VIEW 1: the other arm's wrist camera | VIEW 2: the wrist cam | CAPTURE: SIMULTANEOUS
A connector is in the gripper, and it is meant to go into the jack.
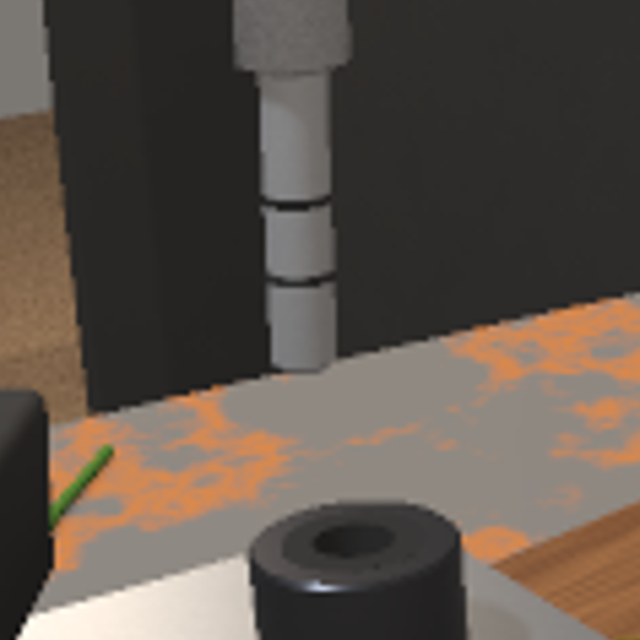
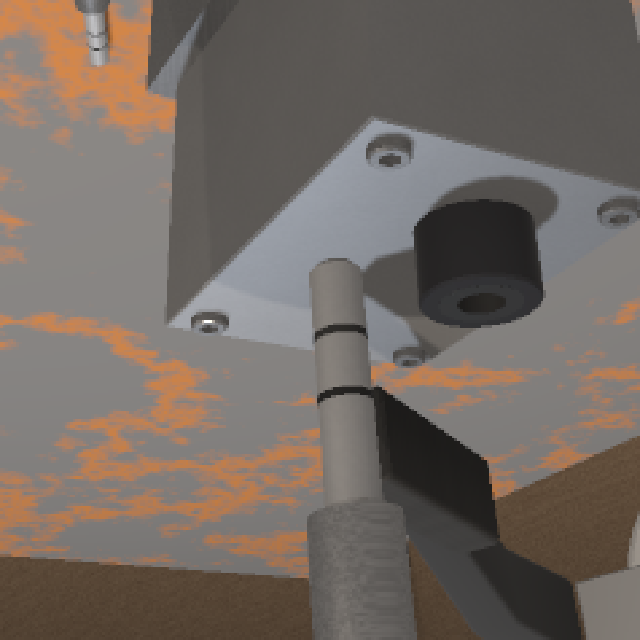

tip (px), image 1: [304, 367]
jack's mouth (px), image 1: [353, 540]
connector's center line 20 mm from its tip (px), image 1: [296, 166]
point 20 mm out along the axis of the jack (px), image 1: [334, 308]
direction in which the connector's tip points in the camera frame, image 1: [-0.01, 0.93, 0.38]
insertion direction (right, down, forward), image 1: [0.03, 0.93, 0.36]
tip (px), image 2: [334, 266]
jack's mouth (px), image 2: [481, 303]
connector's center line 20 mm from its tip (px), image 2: [347, 425]
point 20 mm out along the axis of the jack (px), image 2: [496, 442]
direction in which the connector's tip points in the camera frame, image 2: [-0.11, -0.84, 0.53]
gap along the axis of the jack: 4.9 mm
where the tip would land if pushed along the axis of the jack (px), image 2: [333, 229]
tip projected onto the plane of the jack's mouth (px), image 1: [309, 415]
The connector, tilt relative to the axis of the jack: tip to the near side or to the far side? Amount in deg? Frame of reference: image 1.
1.3 degrees to the far side
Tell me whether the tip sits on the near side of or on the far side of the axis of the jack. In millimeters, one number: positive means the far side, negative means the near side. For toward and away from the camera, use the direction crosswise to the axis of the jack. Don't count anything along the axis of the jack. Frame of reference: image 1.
+31.2
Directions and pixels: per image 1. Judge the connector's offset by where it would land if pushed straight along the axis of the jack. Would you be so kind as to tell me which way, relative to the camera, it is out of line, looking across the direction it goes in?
Away from the camera
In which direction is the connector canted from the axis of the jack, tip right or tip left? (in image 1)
left
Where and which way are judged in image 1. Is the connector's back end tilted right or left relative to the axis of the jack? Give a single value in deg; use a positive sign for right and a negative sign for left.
+2.1
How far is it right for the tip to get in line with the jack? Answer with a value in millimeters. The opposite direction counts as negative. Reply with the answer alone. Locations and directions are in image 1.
+3.0
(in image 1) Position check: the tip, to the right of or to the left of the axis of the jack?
left
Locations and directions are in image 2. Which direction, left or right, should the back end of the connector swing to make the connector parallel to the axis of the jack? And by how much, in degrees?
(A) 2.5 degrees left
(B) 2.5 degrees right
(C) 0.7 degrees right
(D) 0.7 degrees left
A
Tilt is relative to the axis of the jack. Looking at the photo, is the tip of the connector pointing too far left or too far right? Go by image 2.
It's pointing too far left.
